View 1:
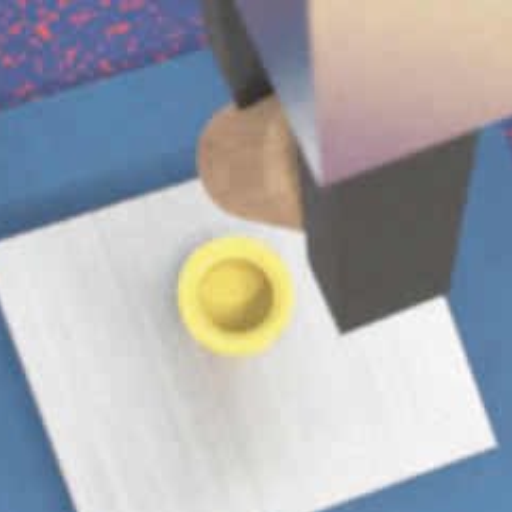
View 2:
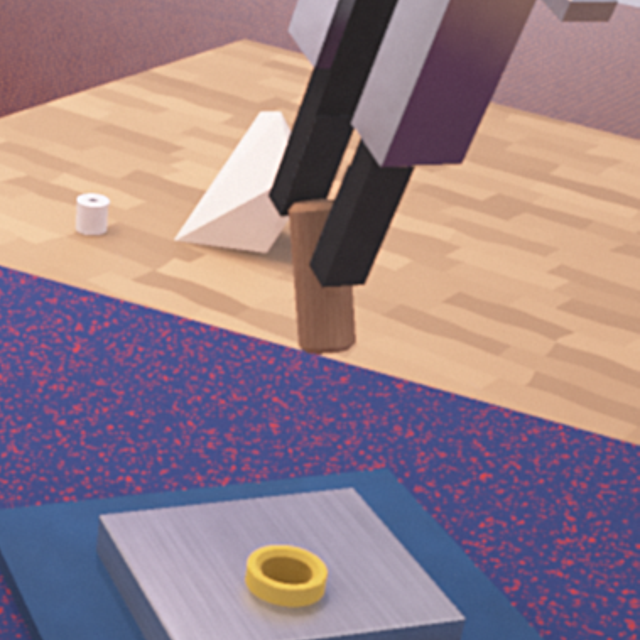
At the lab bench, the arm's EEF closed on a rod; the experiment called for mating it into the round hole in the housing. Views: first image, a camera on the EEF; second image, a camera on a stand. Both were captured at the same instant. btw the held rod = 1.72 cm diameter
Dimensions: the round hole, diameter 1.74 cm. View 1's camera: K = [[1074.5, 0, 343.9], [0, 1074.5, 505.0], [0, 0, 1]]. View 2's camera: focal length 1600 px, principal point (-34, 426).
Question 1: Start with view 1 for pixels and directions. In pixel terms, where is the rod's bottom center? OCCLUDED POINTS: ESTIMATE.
(251, 161)

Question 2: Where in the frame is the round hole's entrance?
(236, 293)

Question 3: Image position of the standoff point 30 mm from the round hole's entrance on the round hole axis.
(242, 262)

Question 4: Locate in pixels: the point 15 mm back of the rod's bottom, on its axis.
(275, 161)

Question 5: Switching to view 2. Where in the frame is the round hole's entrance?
(287, 566)

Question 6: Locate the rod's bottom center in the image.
(327, 350)

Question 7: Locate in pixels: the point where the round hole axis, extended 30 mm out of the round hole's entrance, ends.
(299, 489)

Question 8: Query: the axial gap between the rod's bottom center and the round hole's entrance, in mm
81.6

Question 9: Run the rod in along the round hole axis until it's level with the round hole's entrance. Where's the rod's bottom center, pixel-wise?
(291, 572)

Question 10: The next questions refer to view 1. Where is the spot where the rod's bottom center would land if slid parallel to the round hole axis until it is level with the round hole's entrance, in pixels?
(231, 279)

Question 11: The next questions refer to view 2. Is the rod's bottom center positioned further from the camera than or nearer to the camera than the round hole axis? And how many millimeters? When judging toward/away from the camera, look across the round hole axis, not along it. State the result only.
2.9 mm nearer

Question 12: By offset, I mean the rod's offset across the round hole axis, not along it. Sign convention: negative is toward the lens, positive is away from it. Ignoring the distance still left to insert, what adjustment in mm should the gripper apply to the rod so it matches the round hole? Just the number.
2.9

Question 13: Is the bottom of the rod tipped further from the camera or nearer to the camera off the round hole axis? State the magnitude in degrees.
16° nearer

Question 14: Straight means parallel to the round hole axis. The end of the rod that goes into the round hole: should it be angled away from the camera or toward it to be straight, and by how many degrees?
Away from the camera, 16°

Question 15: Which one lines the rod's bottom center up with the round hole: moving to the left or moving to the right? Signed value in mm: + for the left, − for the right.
1.7

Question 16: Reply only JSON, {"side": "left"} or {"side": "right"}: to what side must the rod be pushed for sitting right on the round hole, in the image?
{"side": "left"}

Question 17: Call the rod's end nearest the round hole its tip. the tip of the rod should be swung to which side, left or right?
left

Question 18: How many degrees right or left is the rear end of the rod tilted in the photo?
13° left.

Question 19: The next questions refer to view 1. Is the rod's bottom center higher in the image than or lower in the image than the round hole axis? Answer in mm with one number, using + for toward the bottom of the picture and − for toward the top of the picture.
-3.1

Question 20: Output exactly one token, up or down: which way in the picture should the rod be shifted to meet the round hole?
down
